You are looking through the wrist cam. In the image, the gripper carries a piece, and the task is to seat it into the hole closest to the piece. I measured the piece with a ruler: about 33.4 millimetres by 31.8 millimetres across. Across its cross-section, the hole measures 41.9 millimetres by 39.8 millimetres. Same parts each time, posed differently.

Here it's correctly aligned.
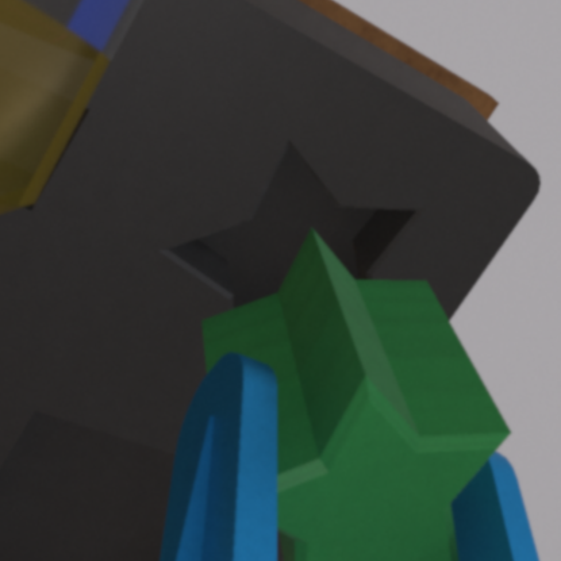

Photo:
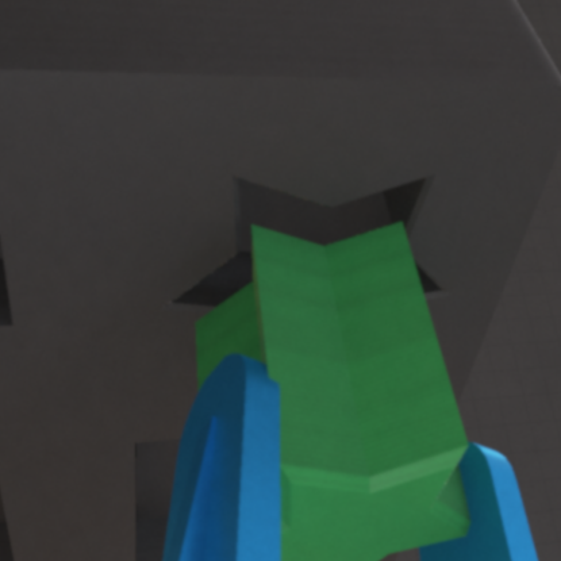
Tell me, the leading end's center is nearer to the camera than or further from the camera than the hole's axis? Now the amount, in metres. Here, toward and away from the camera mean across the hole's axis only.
further, 0.0011 m
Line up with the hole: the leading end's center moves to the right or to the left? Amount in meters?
right, 0.0011 m
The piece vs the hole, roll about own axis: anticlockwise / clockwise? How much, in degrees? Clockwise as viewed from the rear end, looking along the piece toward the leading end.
0.0°
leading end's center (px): [314, 285]
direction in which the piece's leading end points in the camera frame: [-0.21, -0.64, 0.74]

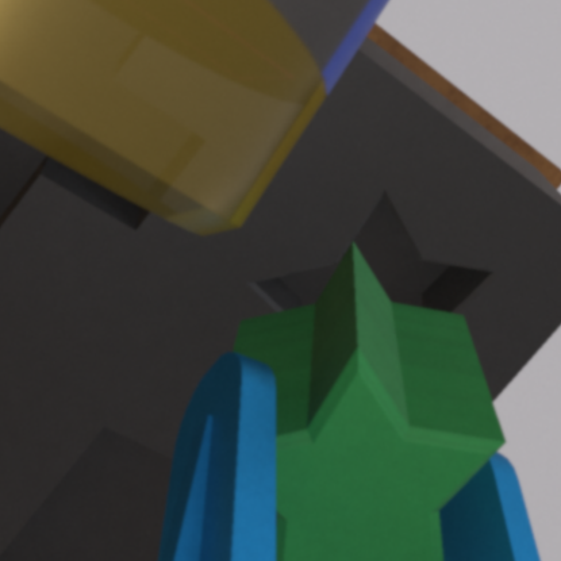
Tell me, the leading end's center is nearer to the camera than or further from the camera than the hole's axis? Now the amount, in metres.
nearer, 0.0063 m
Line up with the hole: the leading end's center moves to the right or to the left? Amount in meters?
right, 0.0052 m
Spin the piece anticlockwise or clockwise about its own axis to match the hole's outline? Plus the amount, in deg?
clockwise, 2.5°
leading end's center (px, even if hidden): [353, 347]
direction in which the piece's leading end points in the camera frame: [-0.07, -0.21, 0.97]

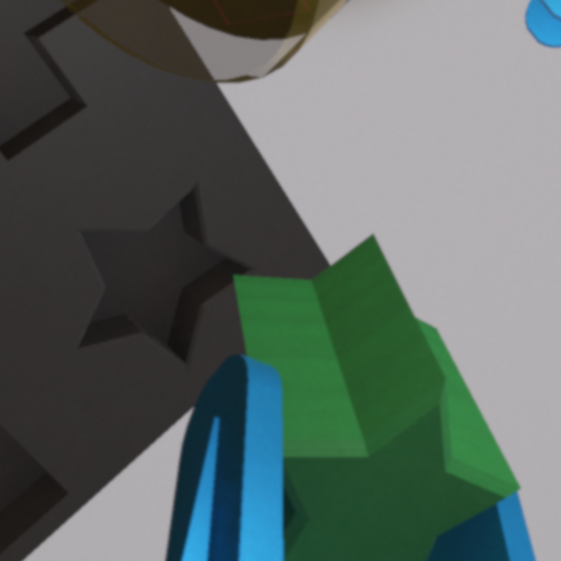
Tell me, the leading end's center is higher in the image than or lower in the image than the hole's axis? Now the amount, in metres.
higher, 0.0164 m
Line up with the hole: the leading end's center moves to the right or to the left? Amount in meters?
right, 0.0007 m
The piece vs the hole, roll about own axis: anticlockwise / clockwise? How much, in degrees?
anticlockwise, 2.8°
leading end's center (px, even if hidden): [324, 328]
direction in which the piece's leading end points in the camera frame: [-0.26, -0.36, 0.89]

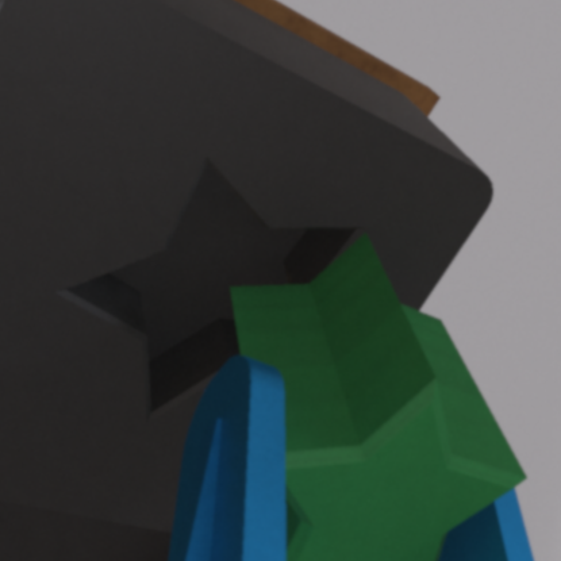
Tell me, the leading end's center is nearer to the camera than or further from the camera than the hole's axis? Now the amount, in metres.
further, 0.0097 m
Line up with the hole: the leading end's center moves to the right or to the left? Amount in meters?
left, 0.0123 m
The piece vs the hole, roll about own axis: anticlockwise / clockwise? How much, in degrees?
clockwise, 21.4°
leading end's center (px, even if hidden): [328, 330]
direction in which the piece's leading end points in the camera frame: [-0.26, -0.36, 0.89]

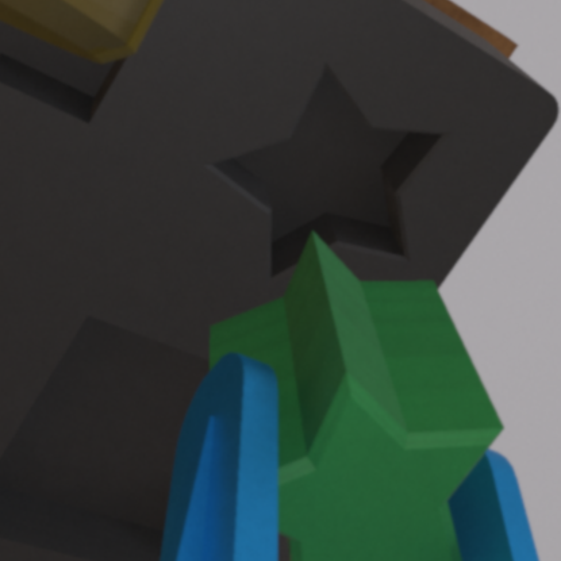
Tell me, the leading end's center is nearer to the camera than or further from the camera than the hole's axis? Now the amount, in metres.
further, 0.0067 m
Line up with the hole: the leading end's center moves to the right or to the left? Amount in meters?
right, 0.0089 m
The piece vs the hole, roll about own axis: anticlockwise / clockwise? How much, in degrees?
anticlockwise, 3.9°
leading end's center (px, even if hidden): [328, 329]
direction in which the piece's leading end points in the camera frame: [-0.20, -0.33, 0.92]

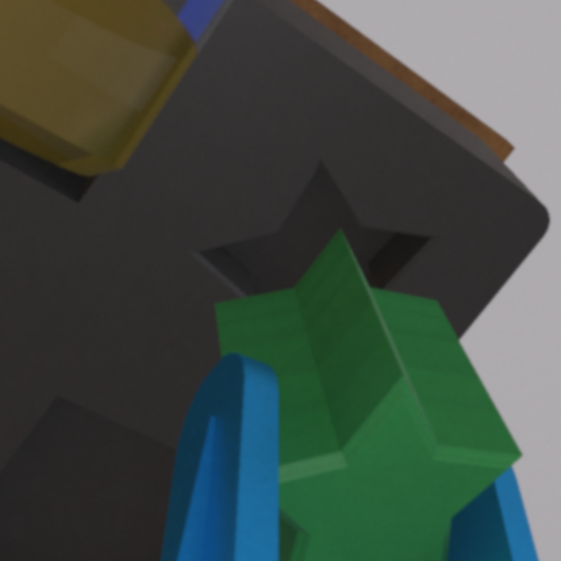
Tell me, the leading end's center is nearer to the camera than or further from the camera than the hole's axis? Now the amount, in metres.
nearer, 0.0057 m
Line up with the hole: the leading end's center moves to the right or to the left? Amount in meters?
right, 0.0012 m
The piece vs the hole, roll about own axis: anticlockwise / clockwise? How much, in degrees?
clockwise, 5.7°
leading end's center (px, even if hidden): [324, 328]
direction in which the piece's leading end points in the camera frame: [-0.26, -0.36, 0.89]

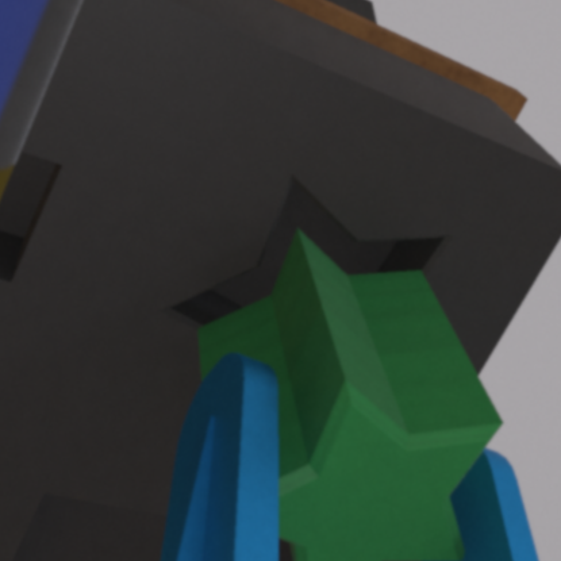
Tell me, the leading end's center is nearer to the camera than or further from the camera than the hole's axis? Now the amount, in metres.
further, 0.0012 m
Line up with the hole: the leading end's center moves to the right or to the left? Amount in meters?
right, 0.0010 m
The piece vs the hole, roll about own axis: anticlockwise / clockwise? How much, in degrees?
0.0°
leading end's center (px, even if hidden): [317, 324]
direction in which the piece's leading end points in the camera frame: [-0.26, -0.37, 0.89]
